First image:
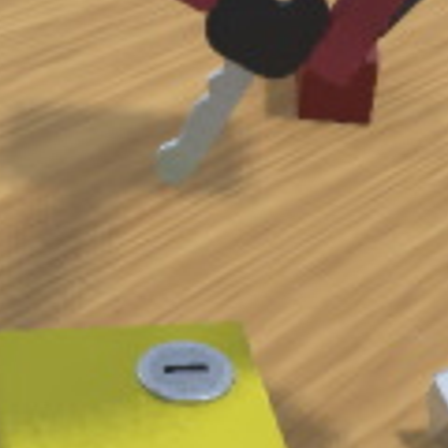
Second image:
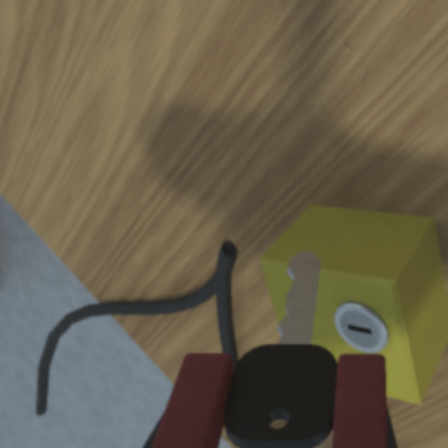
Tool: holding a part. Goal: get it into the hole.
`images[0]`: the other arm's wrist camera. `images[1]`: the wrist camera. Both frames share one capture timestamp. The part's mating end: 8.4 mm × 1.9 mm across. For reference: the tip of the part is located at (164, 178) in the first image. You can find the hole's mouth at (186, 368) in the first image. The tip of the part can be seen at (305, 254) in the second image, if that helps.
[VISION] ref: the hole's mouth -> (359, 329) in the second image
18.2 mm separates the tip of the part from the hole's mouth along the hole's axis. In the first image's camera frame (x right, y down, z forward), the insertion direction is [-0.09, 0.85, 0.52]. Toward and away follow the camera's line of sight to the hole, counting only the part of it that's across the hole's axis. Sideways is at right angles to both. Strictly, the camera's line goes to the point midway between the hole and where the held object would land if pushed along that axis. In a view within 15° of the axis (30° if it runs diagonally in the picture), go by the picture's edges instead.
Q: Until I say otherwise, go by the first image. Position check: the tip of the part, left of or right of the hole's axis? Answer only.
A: left
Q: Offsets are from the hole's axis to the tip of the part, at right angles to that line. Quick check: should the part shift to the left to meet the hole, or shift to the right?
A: It should shift to the right.
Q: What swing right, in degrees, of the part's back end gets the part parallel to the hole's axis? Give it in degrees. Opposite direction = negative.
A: -25
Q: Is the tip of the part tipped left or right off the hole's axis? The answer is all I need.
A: left
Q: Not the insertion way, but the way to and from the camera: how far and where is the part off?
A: 41.3 mm too far from the camera
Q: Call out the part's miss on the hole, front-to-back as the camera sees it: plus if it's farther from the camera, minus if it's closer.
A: +41.3 mm
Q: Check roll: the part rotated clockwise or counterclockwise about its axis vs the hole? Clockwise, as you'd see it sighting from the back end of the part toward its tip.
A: clockwise
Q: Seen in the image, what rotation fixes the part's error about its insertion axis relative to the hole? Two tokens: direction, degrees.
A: anticlockwise 12
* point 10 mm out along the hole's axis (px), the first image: (189, 326)
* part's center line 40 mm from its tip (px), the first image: (262, 26)
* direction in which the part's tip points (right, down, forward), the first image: [-0.51, 0.74, 0.43]
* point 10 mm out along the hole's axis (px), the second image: (345, 353)
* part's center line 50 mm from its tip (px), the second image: (277, 433)
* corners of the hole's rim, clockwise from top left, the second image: (347, 324), (371, 329), (372, 334), (348, 329)
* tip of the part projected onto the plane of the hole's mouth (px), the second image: (338, 216)
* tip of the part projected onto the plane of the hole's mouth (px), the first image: (158, 252)
